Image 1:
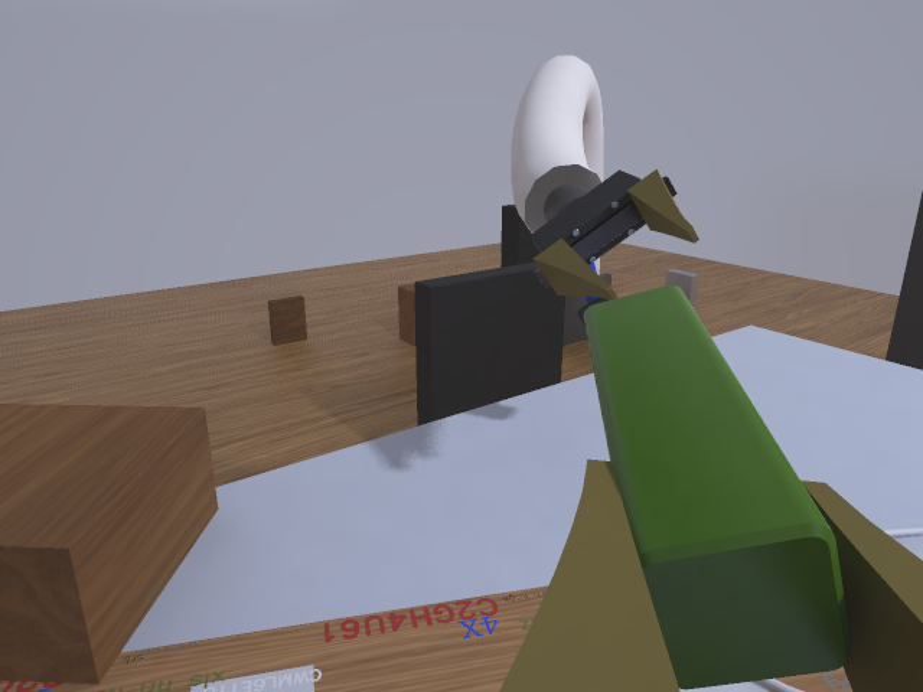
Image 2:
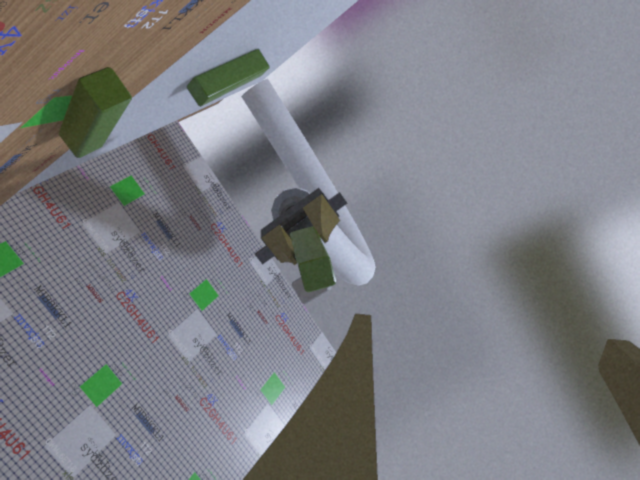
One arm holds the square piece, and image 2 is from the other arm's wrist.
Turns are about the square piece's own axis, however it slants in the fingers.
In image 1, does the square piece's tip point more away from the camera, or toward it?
Away
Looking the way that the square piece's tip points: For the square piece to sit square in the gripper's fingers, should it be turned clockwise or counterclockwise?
Clockwise
